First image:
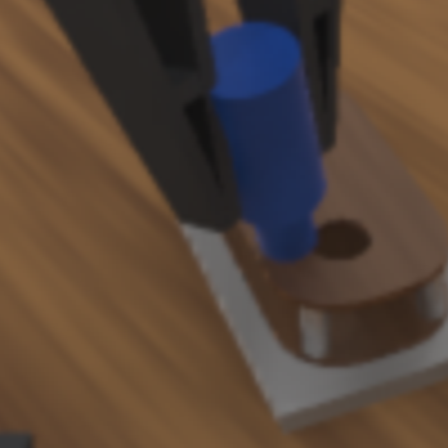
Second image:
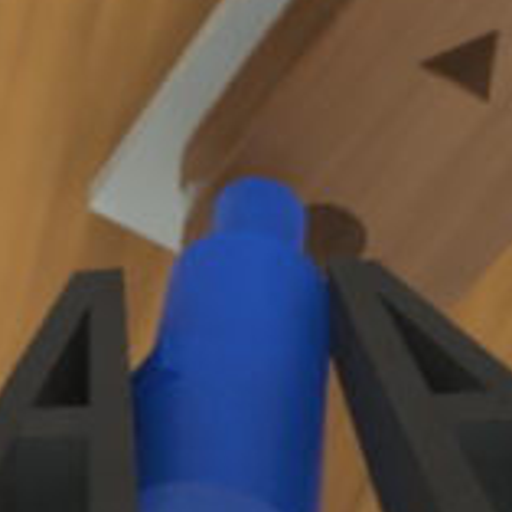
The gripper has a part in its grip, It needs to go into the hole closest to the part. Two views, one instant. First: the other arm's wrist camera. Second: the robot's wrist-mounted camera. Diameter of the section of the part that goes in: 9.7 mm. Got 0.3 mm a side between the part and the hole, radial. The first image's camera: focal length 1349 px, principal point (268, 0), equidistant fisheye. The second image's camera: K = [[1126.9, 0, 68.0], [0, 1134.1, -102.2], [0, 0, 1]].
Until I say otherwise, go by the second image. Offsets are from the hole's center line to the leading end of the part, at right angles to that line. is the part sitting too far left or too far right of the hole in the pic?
too far left
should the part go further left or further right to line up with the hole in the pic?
further right
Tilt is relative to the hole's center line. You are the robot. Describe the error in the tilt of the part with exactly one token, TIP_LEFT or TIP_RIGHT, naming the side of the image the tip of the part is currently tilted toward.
TIP_RIGHT
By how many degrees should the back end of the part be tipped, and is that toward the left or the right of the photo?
10°, toward the right.
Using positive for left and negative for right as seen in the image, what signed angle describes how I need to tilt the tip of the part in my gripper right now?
10°
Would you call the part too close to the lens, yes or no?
Yes
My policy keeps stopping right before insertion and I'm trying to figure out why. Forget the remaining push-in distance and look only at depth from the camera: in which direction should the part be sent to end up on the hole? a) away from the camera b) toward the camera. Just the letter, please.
a
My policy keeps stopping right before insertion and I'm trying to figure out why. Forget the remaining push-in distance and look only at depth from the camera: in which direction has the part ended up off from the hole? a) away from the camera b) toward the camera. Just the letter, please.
b
